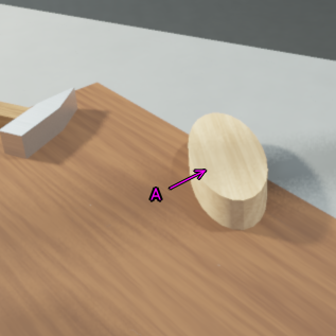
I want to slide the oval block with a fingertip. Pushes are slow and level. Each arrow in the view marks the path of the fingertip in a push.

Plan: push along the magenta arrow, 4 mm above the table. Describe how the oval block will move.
It slides, and turns clockwise by about 20° (seen from above).

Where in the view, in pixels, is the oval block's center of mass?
(226, 165)

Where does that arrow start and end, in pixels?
From (170, 188) to (204, 170)
